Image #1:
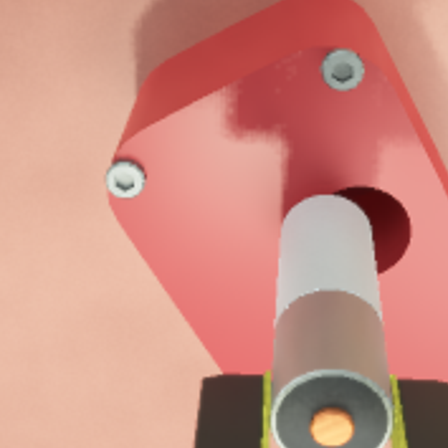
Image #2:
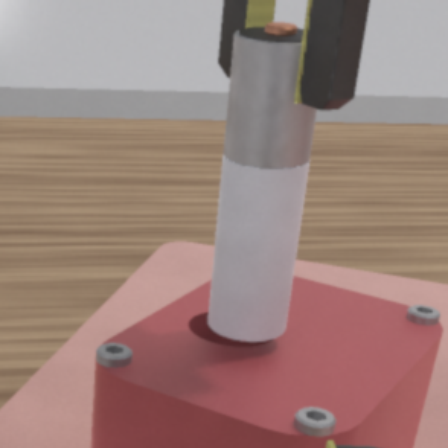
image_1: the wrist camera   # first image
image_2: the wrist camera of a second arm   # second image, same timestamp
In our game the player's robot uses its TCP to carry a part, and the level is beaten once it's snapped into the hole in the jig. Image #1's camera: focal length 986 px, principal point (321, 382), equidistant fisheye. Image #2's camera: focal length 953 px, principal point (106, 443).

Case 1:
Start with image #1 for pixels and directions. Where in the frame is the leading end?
(326, 235)
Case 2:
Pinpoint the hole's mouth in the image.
(359, 233)
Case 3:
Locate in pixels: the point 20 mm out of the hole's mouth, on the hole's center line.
(368, 298)
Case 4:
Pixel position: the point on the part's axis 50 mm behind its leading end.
(331, 423)
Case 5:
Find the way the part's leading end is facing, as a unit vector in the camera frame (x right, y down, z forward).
[-0.01, -0.55, 0.83]
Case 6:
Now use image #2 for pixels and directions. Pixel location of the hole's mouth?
(232, 328)
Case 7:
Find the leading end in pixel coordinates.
(246, 325)
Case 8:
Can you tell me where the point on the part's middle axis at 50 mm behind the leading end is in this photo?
(280, 33)
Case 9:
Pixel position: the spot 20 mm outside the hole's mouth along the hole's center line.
(245, 225)
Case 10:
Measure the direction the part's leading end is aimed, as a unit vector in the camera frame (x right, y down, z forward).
[-0.03, 0.84, 0.54]
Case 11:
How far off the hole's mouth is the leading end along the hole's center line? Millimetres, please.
2.9 mm
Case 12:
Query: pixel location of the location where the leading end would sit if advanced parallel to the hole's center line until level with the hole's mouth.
(244, 340)
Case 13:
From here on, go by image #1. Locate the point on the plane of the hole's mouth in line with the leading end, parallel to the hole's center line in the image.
(325, 227)
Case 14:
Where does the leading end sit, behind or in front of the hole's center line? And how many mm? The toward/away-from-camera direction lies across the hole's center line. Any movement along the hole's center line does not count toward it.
in front, 1.8 mm
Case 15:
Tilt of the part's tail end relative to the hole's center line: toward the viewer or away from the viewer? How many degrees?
toward, 2.7°
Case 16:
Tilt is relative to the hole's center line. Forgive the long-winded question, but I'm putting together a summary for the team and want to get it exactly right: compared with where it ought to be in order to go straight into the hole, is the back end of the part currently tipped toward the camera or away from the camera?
Toward
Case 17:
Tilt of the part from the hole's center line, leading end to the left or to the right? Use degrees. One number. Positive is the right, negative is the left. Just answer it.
1.0
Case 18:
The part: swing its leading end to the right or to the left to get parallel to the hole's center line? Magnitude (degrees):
left, 1.0°
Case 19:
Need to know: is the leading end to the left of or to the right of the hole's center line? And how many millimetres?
left, 5.3 mm
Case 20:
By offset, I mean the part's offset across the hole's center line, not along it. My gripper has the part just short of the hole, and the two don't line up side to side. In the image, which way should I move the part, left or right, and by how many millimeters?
Right, 5.3 mm
